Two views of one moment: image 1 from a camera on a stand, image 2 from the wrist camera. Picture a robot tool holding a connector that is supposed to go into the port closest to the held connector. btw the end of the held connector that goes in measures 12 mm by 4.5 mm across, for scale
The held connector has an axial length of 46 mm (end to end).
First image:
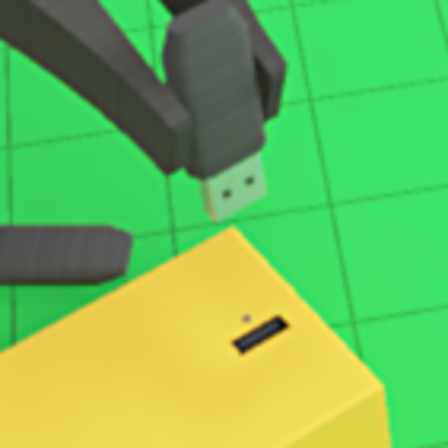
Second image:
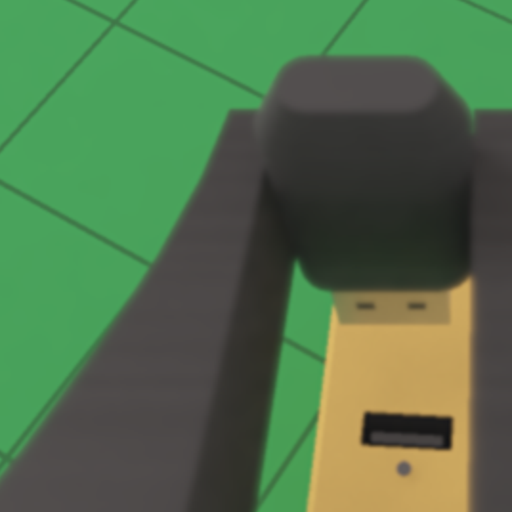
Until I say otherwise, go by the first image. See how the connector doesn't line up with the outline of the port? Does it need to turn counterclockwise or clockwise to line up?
clockwise
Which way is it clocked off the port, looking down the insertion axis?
Counterclockwise
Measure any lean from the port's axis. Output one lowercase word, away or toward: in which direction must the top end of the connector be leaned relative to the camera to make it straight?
toward
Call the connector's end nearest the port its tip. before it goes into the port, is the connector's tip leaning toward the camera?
yes
